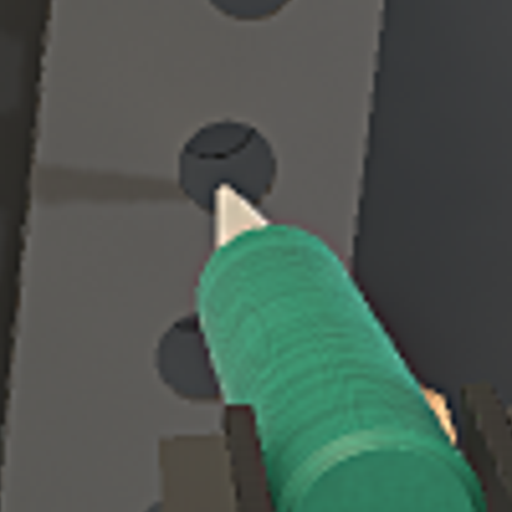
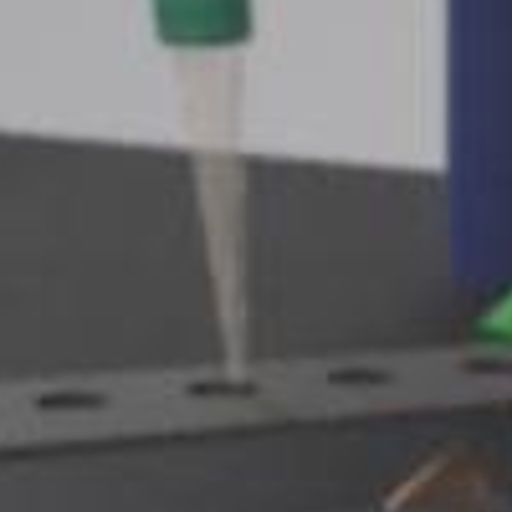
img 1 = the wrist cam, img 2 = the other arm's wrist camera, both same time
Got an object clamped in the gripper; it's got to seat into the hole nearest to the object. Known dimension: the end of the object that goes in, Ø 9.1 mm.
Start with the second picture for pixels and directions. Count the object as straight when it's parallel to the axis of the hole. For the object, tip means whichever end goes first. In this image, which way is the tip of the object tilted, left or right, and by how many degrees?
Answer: Right, 4 degrees

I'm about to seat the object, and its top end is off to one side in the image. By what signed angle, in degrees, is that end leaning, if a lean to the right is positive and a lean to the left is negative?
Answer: -4°

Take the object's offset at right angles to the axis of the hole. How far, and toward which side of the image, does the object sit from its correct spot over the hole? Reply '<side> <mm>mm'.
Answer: right 2.6mm

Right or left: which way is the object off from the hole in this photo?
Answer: It's off to the right.
